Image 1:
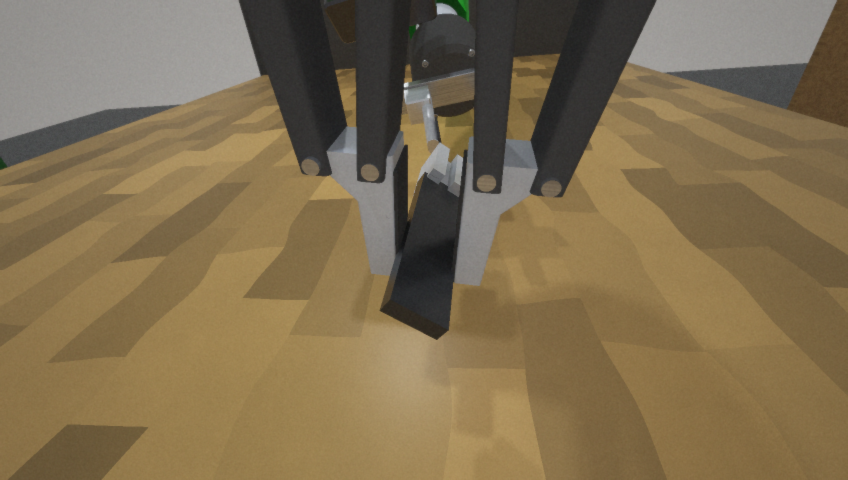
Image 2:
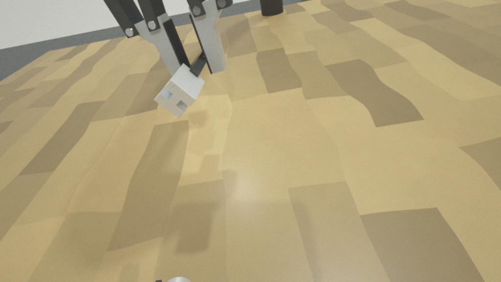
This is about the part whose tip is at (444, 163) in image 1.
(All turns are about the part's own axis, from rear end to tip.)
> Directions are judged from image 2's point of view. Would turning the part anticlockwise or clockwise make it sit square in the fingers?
clockwise
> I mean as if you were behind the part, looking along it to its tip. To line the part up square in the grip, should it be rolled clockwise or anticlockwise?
anticlockwise
